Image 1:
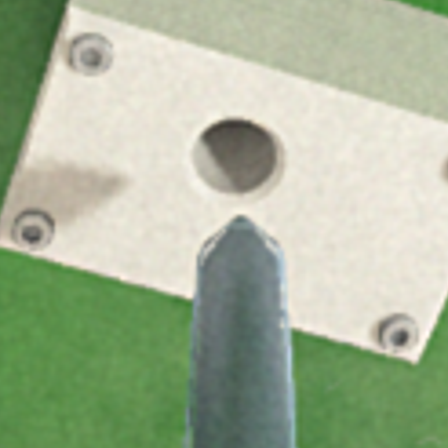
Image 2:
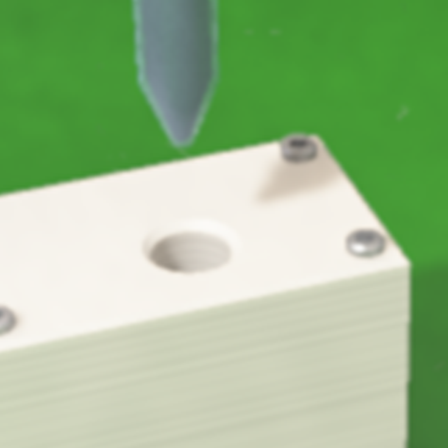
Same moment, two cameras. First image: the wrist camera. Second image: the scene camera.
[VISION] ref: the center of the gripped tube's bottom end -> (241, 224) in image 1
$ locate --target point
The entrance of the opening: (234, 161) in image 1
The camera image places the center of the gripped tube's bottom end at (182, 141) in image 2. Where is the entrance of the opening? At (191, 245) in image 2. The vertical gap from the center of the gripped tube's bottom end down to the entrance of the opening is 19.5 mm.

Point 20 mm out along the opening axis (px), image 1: (233, 229)
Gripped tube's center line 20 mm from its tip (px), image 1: (240, 306)
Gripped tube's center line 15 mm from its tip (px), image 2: (177, 53)
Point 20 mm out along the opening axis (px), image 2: (185, 135)
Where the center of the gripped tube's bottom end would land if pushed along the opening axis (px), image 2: (187, 249)
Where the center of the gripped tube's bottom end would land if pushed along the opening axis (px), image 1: (241, 158)
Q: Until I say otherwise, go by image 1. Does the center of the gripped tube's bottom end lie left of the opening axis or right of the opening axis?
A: Right
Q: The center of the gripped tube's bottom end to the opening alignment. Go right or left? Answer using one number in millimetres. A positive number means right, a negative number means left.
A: -1.1
